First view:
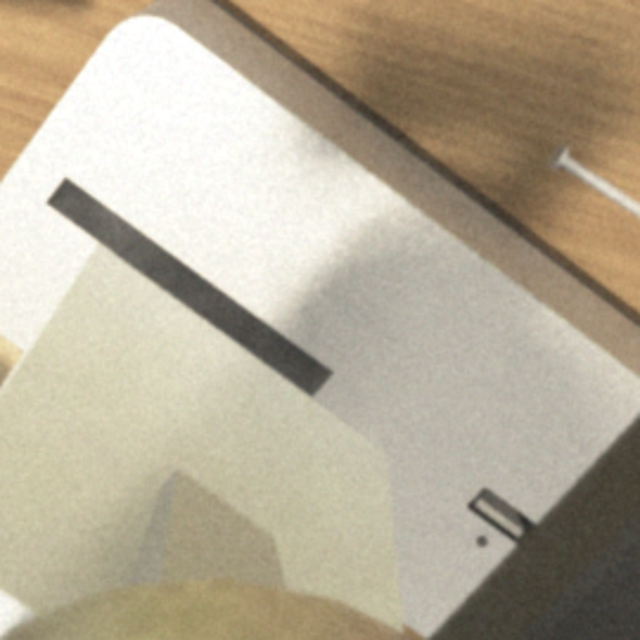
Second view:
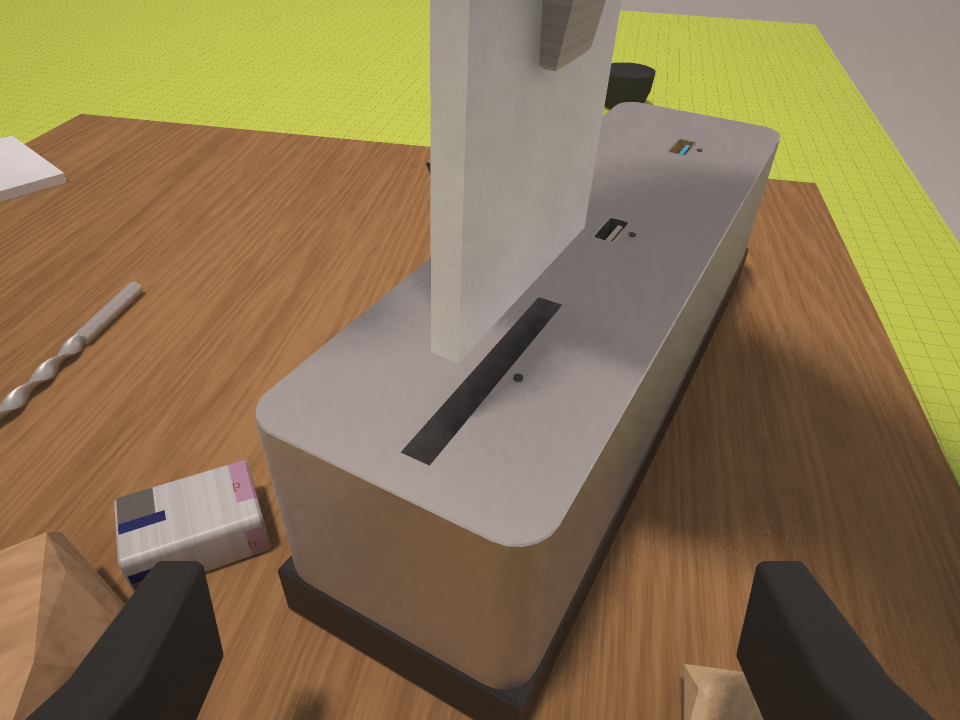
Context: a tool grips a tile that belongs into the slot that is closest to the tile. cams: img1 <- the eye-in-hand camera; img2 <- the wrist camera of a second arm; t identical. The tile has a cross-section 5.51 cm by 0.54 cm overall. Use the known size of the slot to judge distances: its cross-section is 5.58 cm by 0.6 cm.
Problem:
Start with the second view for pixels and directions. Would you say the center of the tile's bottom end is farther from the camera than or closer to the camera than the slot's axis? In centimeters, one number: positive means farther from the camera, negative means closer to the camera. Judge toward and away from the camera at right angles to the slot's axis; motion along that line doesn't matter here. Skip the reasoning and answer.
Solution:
0.93

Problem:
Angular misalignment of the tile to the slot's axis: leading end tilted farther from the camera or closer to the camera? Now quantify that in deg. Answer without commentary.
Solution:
Farther, 1°

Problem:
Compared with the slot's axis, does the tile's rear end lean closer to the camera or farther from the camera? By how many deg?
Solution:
Closer, 1°

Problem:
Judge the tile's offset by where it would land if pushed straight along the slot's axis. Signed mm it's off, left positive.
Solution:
-4.2 mm

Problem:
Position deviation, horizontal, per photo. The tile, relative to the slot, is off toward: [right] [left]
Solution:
Right

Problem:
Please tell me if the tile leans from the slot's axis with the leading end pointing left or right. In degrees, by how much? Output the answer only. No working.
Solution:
Left, 1°

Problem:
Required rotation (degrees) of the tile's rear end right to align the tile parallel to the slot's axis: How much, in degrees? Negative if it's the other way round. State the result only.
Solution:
-1
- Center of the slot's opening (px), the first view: [190, 288]
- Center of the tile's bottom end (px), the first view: [233, 361]
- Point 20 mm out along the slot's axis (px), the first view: [174, 338]
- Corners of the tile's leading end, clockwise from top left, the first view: [98, 242], [386, 452], [364, 476], [78, 268]
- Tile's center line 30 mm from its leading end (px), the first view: [211, 471]
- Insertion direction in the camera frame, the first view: [0.05, -0.20, 0.98]
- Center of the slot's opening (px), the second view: [492, 368]
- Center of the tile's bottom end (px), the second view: [518, 282]
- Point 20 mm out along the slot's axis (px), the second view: [495, 284]
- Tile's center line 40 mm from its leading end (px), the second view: [538, 69]
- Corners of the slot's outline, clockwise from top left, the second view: [538, 297], [562, 304], [429, 465], [400, 452]
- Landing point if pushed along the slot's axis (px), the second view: [514, 341]
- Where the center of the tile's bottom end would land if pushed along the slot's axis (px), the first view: [240, 323]
